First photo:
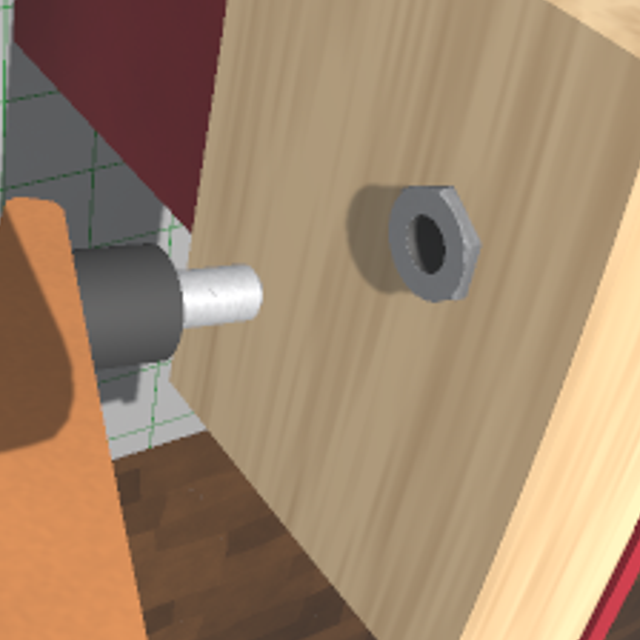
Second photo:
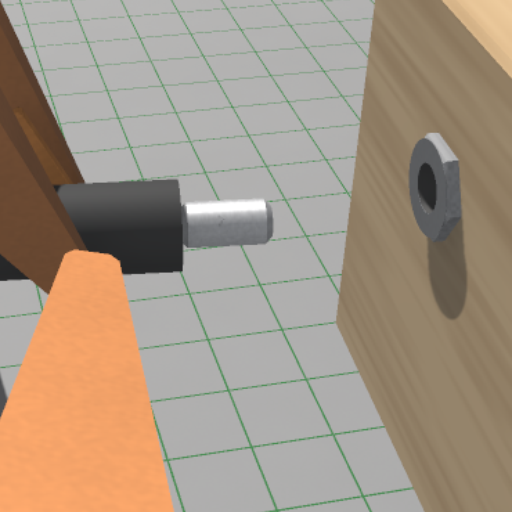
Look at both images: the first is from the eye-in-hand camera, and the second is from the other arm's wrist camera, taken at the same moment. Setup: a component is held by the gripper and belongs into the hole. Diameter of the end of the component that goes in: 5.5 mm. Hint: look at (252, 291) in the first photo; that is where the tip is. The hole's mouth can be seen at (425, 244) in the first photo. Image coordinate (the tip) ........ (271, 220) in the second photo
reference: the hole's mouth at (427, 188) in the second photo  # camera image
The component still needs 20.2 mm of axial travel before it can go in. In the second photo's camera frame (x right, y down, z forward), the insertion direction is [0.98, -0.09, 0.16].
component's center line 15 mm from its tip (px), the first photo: (115, 306)
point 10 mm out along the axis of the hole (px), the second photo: (349, 194)
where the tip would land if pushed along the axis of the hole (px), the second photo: (430, 207)
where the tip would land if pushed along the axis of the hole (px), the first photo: (412, 250)

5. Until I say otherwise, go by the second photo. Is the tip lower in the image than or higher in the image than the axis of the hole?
lower

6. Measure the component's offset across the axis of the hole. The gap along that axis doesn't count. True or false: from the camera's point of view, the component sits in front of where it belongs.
True

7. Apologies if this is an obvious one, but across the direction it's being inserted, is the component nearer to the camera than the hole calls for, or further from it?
nearer

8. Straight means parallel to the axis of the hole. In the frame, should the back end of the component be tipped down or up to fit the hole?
down

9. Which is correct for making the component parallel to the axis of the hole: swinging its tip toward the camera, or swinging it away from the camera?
away

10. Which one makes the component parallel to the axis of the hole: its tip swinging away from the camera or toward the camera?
away

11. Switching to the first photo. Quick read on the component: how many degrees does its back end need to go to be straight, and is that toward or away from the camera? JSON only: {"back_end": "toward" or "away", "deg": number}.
{"back_end": "away", "deg": 3}
